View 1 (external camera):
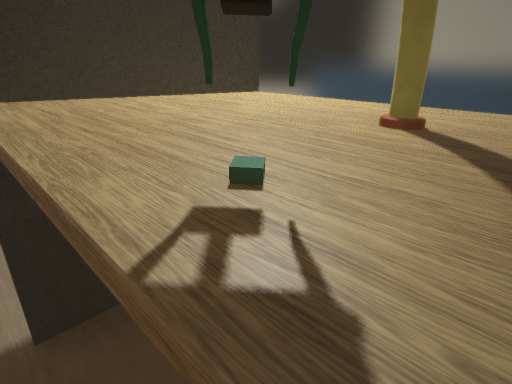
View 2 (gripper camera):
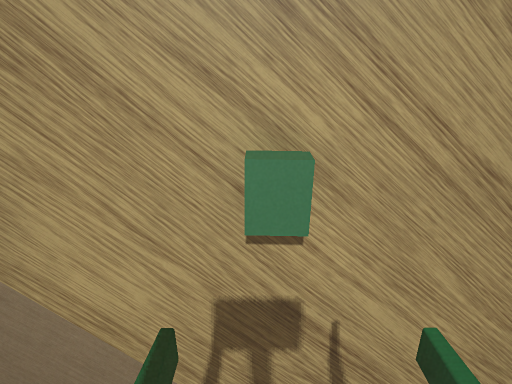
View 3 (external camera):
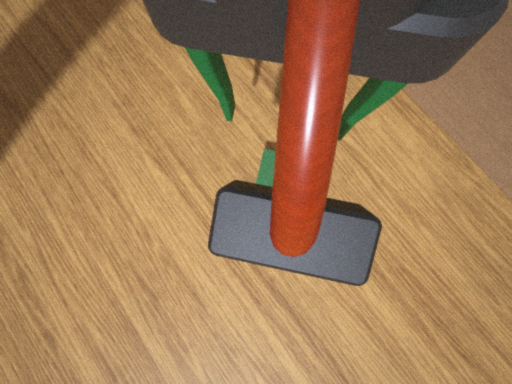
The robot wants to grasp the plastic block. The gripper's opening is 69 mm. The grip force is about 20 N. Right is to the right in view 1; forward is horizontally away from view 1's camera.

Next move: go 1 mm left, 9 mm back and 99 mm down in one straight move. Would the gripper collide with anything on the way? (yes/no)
yes
